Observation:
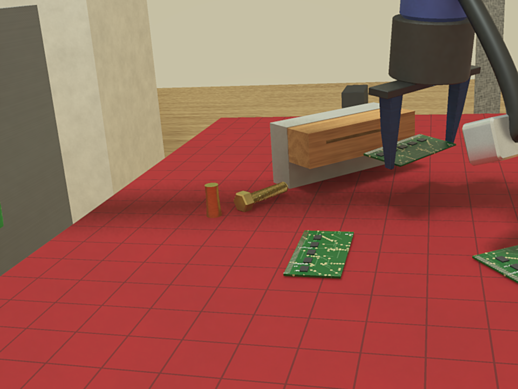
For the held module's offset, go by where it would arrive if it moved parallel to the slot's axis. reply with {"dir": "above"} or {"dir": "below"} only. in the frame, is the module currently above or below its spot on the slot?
{"dir": "below"}
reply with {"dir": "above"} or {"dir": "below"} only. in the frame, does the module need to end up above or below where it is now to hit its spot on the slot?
{"dir": "above"}
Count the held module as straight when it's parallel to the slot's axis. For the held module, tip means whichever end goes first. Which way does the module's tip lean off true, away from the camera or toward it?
Toward
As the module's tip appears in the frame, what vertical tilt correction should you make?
Tip tilted down
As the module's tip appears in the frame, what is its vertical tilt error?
Tip tilted up
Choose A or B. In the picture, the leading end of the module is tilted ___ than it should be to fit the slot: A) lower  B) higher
B
